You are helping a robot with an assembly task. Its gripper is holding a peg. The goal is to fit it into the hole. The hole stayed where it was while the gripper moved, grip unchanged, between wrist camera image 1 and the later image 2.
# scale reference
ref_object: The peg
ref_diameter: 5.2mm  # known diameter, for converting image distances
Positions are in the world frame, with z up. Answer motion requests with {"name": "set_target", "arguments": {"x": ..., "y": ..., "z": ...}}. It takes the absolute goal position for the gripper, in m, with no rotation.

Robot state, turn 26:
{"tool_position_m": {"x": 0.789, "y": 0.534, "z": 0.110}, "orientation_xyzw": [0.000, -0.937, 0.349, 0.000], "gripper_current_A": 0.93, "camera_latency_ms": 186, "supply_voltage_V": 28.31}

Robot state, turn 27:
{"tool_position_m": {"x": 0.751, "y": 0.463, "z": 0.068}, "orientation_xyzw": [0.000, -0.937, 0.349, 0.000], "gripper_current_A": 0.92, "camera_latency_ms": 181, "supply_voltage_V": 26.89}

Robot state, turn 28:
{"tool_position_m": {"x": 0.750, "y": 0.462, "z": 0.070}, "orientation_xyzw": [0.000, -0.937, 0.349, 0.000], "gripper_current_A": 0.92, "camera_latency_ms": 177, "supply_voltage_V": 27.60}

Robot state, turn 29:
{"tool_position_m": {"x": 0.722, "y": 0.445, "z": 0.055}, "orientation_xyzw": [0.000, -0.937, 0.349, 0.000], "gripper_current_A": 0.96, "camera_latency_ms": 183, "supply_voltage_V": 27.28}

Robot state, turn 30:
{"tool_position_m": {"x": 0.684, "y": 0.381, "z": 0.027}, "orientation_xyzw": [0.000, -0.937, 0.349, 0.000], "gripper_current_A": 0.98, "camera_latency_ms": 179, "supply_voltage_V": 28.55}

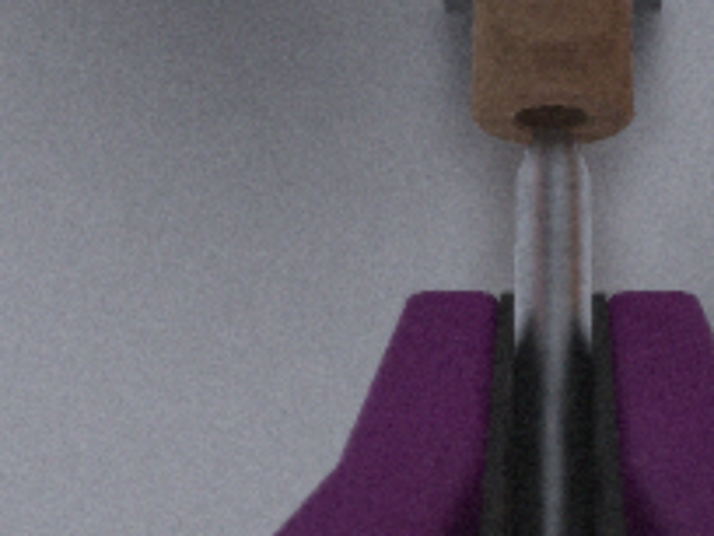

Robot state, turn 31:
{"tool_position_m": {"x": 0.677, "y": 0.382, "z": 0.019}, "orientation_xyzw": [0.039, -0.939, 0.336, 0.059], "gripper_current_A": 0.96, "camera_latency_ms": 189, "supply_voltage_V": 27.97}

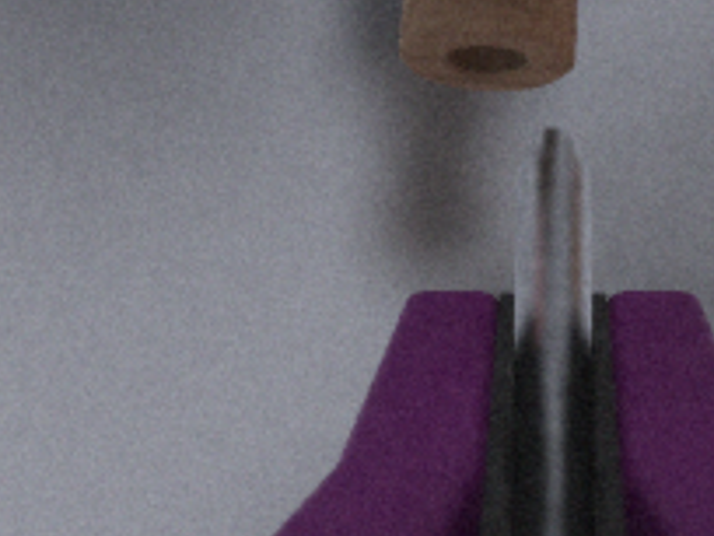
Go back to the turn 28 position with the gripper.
{"name": "set_target", "arguments": {"x": 0.750, "y": 0.462, "z": 0.070}}
